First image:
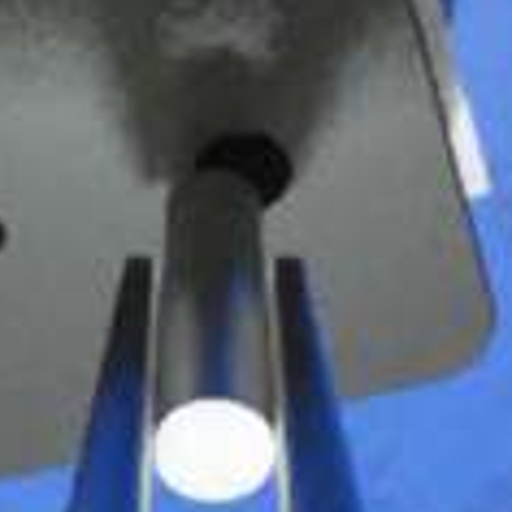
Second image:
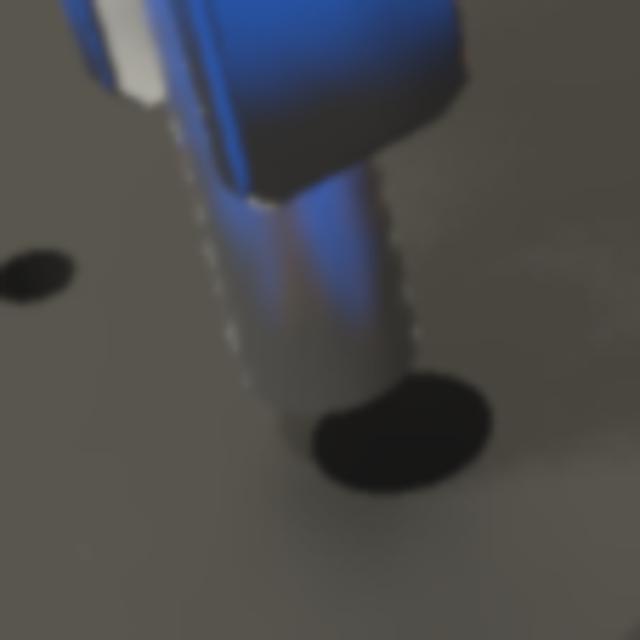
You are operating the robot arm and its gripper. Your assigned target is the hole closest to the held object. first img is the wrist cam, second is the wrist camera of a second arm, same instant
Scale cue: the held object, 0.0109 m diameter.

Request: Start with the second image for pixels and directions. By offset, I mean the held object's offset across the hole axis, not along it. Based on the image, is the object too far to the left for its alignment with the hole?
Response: Yes
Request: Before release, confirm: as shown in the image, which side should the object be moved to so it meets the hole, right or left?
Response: Right
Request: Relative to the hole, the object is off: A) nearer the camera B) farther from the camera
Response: B
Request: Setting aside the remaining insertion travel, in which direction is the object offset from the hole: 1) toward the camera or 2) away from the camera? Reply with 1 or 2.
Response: 2
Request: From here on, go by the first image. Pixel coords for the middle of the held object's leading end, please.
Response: [212, 212]
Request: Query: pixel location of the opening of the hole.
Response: [243, 172]
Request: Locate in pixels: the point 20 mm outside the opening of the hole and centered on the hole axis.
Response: [247, 282]
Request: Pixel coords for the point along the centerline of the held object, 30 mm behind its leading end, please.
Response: [213, 399]
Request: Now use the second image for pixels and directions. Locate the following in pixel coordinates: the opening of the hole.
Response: [402, 432]
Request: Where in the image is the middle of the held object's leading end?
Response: [329, 353]
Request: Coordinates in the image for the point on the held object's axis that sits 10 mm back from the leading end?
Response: [296, 222]
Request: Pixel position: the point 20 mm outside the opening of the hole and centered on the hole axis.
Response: [338, 170]
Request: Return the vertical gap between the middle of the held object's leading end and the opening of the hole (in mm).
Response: 5 mm
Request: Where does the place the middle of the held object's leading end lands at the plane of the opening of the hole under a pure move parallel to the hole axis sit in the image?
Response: [346, 419]
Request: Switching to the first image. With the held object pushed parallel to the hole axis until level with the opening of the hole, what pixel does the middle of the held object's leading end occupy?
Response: [212, 185]
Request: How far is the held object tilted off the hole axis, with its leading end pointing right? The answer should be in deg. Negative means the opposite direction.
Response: 0
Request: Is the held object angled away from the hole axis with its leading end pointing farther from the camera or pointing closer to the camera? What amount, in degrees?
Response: 0°
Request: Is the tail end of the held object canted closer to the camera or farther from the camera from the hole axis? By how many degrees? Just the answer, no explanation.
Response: 0°
